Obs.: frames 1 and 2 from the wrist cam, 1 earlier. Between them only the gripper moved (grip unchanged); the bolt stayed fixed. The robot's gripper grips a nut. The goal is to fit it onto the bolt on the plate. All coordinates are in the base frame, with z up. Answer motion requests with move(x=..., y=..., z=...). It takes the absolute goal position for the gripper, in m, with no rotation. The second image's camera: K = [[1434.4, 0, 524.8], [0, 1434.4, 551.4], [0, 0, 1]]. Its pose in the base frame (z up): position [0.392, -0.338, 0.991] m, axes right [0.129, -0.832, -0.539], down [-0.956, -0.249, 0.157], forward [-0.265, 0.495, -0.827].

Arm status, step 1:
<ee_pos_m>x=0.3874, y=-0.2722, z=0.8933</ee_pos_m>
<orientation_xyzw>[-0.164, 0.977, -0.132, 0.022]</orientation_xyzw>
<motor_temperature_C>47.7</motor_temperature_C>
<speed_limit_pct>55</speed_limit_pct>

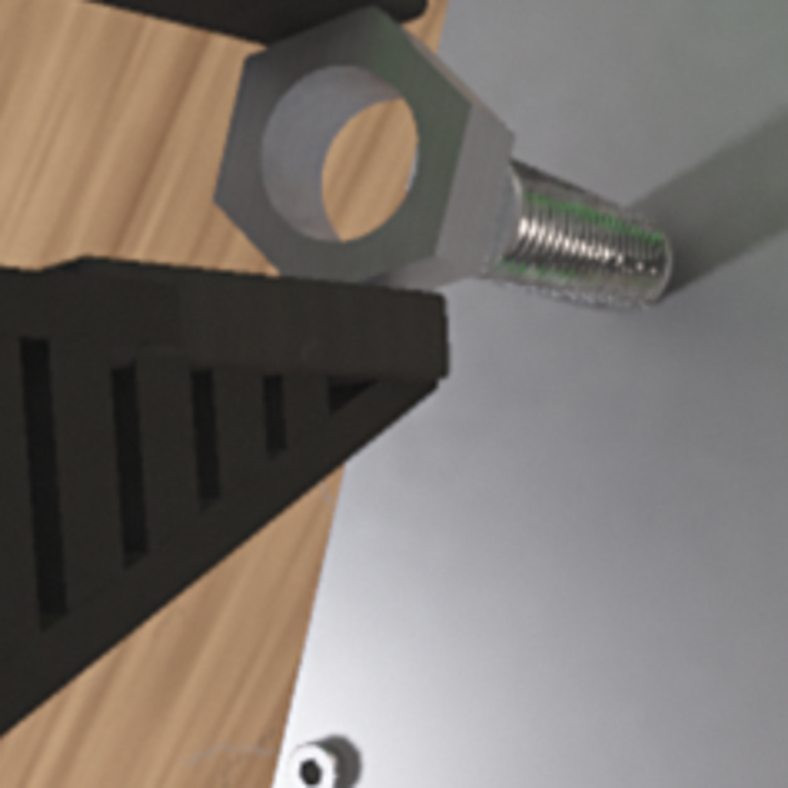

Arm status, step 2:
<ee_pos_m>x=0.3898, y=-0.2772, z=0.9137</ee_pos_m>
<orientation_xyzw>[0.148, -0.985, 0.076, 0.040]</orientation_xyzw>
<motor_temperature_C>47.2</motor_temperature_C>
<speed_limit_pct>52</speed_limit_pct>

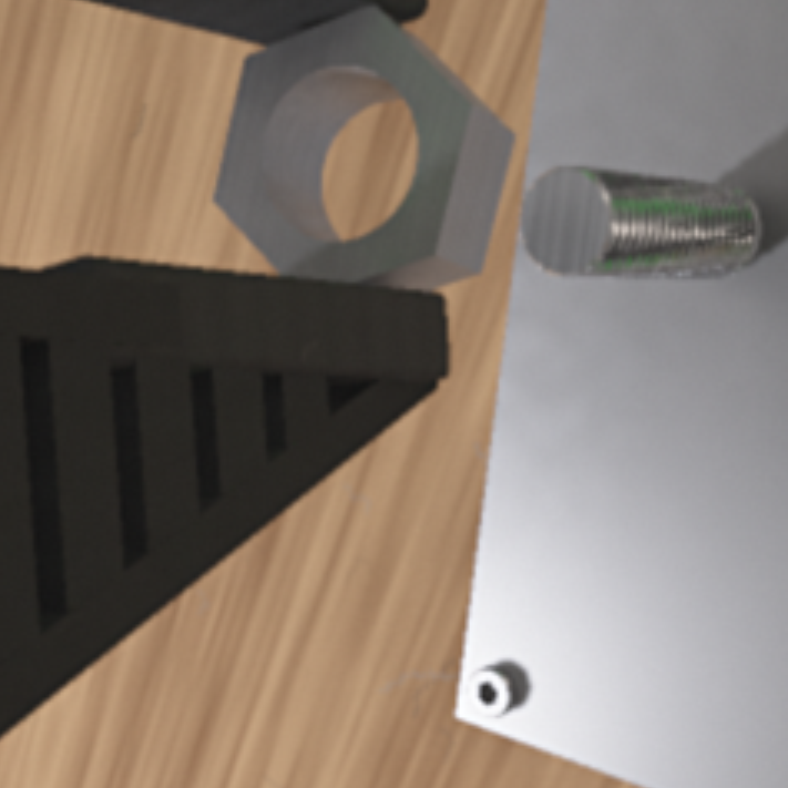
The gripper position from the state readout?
x=0.3898, y=-0.2772, z=0.9137
